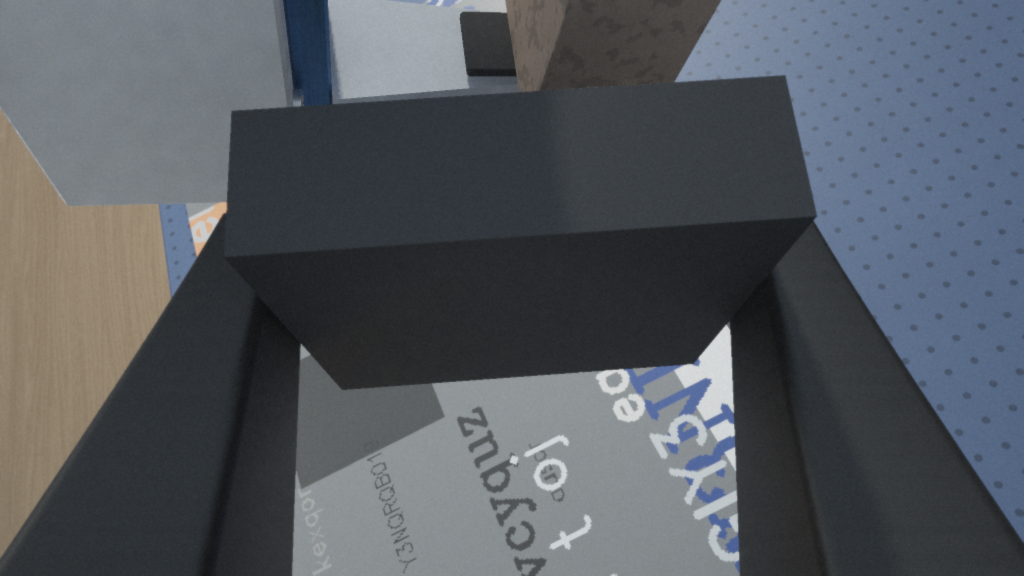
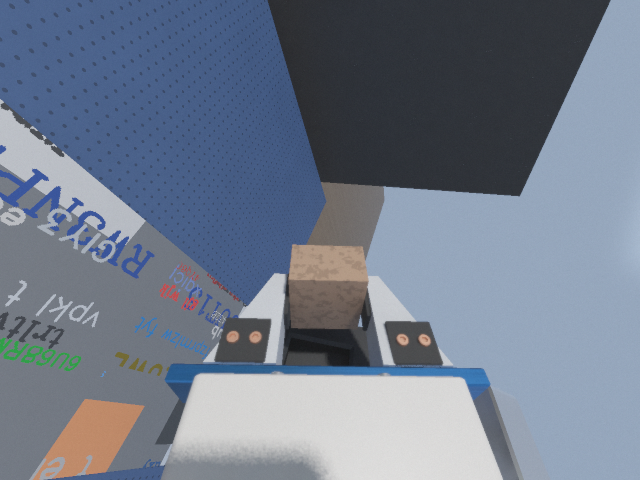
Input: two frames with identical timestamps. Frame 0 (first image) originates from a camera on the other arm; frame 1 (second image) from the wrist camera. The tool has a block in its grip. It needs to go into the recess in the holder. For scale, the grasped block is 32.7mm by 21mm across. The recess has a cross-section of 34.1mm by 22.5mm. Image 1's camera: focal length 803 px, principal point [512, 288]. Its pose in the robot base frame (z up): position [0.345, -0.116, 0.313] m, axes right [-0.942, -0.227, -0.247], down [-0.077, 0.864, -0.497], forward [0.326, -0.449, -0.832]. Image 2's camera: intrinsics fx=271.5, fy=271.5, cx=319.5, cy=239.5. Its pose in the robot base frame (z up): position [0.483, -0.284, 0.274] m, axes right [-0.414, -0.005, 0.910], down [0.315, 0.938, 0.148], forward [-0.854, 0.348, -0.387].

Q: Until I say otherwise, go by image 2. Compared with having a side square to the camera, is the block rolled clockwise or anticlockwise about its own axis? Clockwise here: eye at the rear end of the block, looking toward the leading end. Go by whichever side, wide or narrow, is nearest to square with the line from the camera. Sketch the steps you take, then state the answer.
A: Across its leading end, its midline runs from [292, 310] to [355, 311]
Square to the camera, that would run from [293, 307] to [355, 313]
So it's rolled about 5° anticlockwise
So: anticlockwise
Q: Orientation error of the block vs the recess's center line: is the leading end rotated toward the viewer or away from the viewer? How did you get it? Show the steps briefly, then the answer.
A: Leading end at [324, 310]
30 mm back along its center line: [327, 272]
If it were straight, that would be at [329, 270]
The difference has a component of 2.3 px toward the viewer
At about 1.57 px/mm, that's 2.3 / 1.57 = 1.5 mm
Its rear end leans asin(1.5 / 30) = 3° that way, so its leading end points away from the viewer
So: away
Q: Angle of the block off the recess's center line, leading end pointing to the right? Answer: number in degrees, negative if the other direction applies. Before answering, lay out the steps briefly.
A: Leading end at [324, 310]
30 mm back along its center line: [327, 272]
If it were straight, that would be at [329, 270]
The difference has a component of 2.3 px to the left
At about 2.21 px/mm, that's 2.3 / 2.21 = 1.0 mm
Its rear end leans asin(1.0 / 30) = 2° that way, so its leading end points to the right
So: 2
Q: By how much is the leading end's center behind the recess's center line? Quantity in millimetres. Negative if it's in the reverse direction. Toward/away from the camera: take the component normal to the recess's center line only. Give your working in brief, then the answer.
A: Image 2: leading end at [324, 310], recess at [317, 360]
Image 1: leading end at [615, 69], recess at [526, 215]
Let g be the gap along the axis, d the offset away from image 2's camera, and s the offset to the right in image 2
s ≈ -0.2 mm
In image 2 it looks 24.1 mm out along the axis: 0.46 g + 0.89 d = 24.1
In image 1 it looks 20.1 mm out along the axis: 0.91 g - 0.04 d + 0.42 s = 20.1
Solving: g = 22.9 mm, d = 15.3 mm
So: 15.3
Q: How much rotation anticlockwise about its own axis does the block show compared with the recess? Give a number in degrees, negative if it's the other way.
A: 10
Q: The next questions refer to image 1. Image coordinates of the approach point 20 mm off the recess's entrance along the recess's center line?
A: [514, 89]
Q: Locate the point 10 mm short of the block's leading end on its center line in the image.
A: [604, 15]
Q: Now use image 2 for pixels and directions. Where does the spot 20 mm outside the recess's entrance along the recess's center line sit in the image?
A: [320, 340]
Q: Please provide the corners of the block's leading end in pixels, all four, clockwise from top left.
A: [294, 293], [353, 295], [357, 329], [291, 328]
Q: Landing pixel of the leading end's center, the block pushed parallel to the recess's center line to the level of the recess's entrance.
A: [320, 335]
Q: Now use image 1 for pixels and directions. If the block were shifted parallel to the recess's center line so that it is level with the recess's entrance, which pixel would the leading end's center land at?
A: [635, 210]
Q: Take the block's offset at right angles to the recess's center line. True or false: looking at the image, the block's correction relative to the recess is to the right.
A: False
